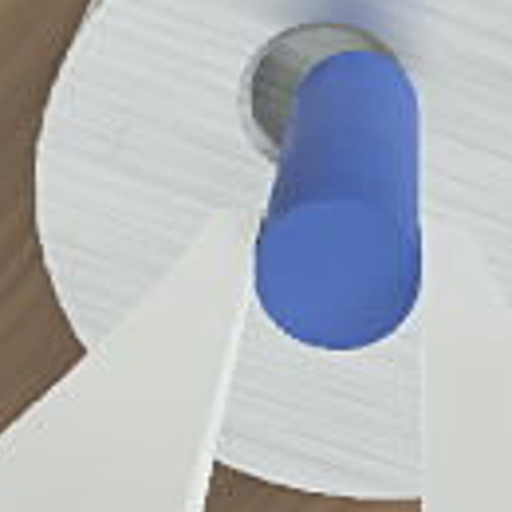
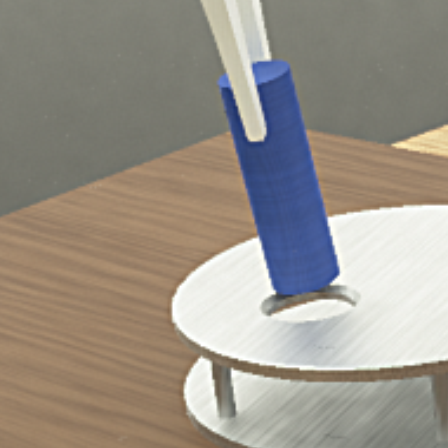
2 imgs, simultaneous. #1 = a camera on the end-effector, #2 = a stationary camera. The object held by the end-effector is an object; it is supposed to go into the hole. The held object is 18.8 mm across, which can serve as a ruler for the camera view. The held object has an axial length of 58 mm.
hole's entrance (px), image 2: [310, 302]
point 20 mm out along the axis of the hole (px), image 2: [301, 231]
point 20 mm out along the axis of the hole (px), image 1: [323, 161]
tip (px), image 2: [306, 278]
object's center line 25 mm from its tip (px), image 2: [284, 192]
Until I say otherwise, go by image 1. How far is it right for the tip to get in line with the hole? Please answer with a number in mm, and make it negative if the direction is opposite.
-5
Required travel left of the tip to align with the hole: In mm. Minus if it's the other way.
5
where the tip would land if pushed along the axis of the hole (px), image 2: [308, 295]
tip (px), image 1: [356, 110]
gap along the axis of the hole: 5 mm
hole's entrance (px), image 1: [323, 102]
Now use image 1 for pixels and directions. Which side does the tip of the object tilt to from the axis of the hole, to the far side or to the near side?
far side
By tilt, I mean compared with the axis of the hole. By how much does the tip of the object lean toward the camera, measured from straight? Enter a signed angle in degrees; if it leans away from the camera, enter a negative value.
-6°
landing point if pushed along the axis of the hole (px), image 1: [355, 96]
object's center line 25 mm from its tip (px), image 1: [349, 169]
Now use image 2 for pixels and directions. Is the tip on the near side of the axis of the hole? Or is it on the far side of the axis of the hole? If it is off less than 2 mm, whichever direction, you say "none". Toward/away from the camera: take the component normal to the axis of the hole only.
far side
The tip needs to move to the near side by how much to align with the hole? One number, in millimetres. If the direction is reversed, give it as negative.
5
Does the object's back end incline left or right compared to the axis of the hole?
left
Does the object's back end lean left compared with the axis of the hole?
yes
